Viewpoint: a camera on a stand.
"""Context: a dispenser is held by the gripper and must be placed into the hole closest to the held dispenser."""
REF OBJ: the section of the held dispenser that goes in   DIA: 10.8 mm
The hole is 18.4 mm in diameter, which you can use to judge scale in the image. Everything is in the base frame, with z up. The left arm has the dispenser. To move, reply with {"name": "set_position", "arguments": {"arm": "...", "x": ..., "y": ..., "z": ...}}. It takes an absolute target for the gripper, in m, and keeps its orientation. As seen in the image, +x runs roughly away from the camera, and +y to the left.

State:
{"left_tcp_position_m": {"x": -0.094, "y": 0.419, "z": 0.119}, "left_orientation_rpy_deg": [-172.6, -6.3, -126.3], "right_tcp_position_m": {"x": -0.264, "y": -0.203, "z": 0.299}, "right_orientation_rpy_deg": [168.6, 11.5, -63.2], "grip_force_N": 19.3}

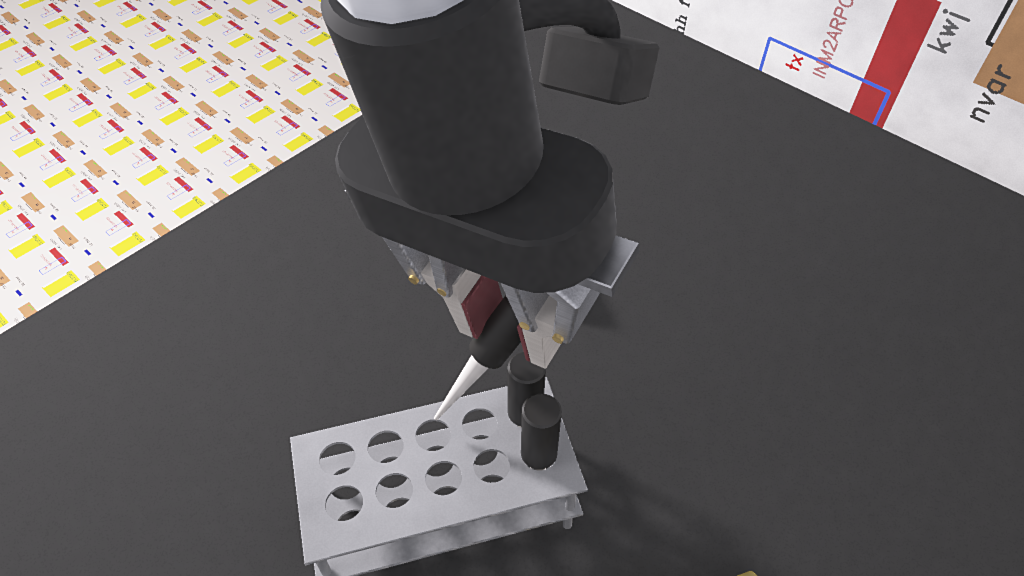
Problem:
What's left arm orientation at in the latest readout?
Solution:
[-172.6, -6.3, -126.3]
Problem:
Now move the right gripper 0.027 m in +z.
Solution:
{"name": "set_position", "arguments": {"arm": "right", "x": -0.264, "y": -0.203, "z": 0.326}}
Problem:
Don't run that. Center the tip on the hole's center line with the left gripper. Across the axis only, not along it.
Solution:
{"name": "set_position", "arguments": {"arm": "left", "x": -0.098, "y": 0.421, "z": 0.119}}
